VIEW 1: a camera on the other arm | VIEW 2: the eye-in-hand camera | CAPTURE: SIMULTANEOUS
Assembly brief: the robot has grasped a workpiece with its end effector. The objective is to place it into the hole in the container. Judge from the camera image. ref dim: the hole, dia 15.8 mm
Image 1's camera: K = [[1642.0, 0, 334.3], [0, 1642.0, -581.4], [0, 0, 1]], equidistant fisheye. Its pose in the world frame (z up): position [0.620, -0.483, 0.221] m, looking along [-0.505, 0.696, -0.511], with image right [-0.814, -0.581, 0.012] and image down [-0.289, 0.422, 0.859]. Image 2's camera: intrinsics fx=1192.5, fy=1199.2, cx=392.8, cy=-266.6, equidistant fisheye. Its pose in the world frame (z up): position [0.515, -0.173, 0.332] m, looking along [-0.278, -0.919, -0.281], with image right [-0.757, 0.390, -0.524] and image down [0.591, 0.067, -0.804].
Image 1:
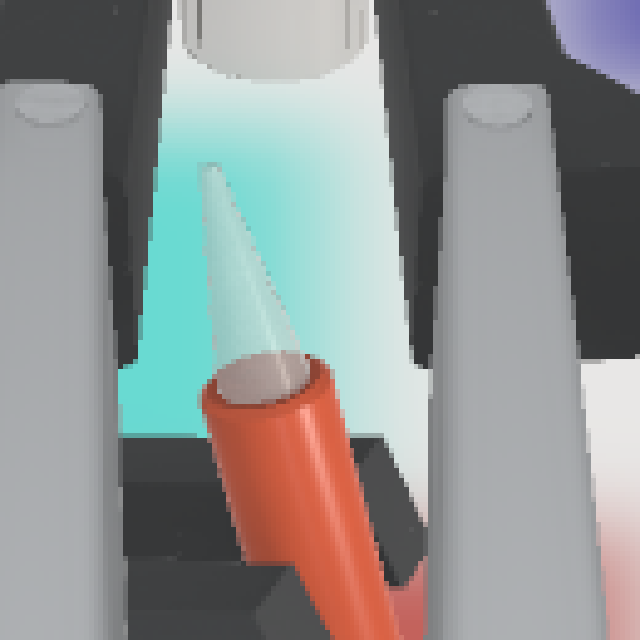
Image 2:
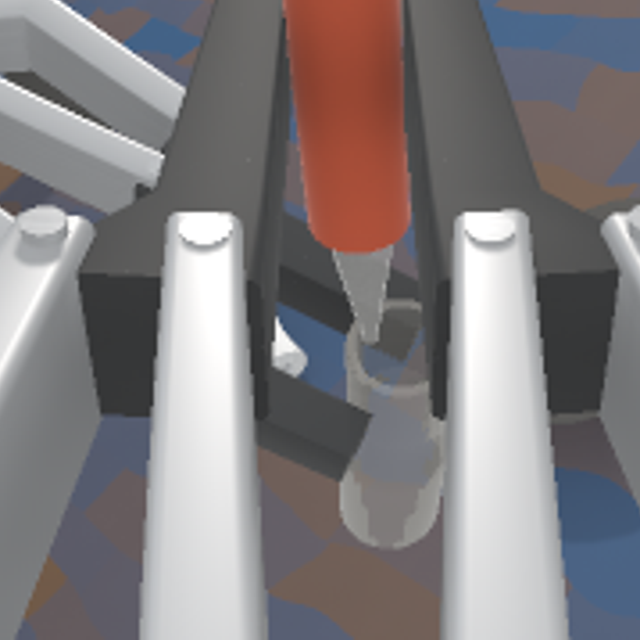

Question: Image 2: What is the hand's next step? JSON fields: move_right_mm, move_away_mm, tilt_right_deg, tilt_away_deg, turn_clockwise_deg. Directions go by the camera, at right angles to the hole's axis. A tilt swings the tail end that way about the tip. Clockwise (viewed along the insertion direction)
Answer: {"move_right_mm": 5.2, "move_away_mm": 5.3, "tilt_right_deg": 4, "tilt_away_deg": -15, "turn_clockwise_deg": 0}

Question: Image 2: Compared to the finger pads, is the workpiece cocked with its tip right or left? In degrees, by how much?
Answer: Right, 3°
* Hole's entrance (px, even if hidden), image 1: (273, 39)
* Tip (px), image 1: (208, 165)
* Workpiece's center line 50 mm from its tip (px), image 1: (305, 534)
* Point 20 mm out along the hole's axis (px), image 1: (273, 196)
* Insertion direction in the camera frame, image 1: [0.01, -0.99, -0.11]
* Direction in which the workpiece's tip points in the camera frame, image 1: [-0.20, -0.98, 0.06]
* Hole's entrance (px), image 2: (401, 346)
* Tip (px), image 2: (370, 338)
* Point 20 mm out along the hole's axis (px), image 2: (404, 296)
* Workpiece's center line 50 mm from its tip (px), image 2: (349, 105)
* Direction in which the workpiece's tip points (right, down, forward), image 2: [0.04, 0.93, 0.36]
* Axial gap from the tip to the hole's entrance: 14 mm
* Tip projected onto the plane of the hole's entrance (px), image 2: (369, 372)
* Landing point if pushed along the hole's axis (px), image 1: (206, 51)

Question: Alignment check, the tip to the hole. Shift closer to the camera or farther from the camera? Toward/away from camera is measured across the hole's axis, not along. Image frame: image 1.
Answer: Farther
